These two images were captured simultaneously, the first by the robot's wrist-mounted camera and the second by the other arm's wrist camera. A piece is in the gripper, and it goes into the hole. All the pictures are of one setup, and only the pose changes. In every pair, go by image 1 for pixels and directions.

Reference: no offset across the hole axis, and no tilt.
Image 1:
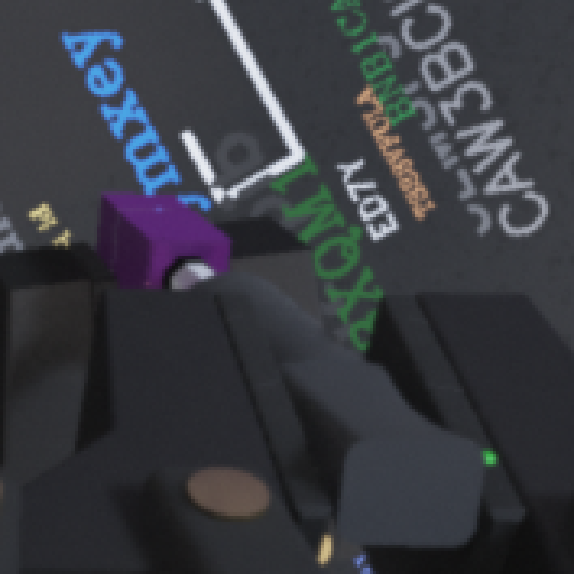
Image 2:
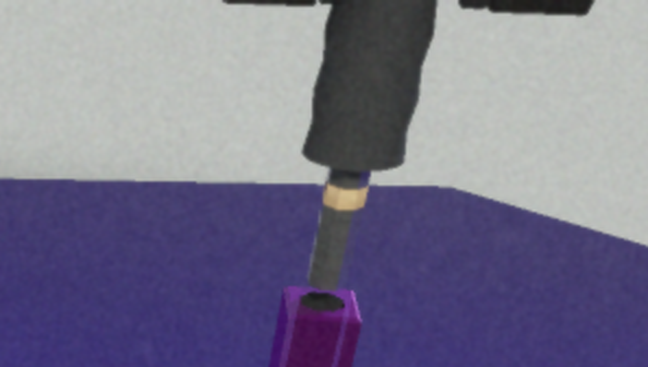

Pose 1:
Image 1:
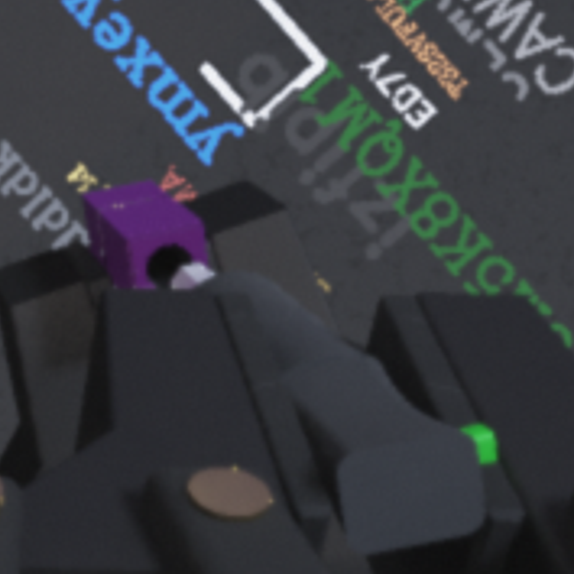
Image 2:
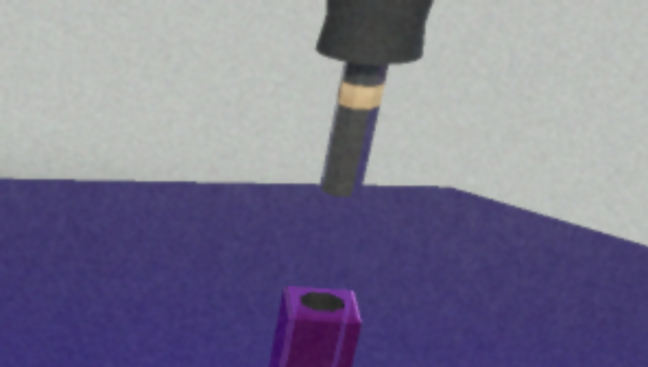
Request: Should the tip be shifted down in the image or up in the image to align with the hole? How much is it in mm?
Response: Down, 1 mm
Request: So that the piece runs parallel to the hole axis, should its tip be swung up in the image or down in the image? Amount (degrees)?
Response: 0°
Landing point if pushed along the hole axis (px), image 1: (164, 258)

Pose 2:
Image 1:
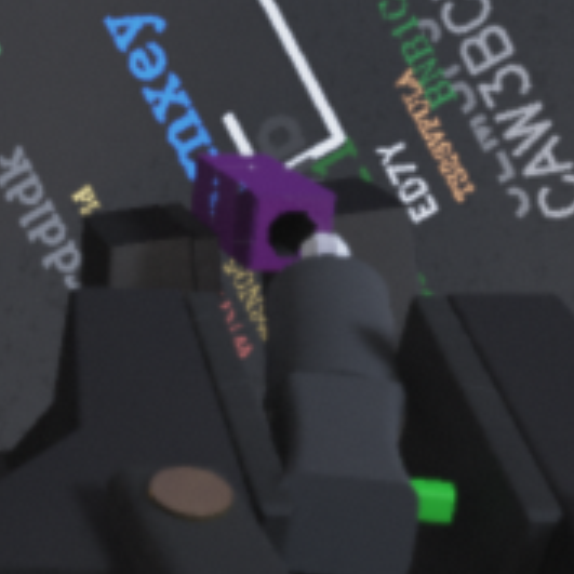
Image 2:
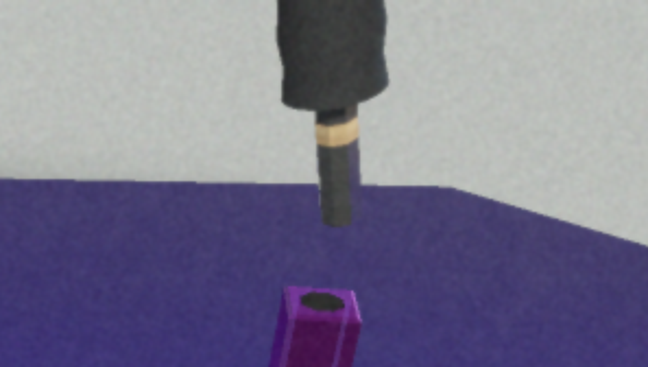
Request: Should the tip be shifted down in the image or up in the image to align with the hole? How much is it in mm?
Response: 0 mm
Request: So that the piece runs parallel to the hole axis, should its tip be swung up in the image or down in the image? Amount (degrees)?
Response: Down, 6°
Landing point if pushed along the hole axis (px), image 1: (293, 233)
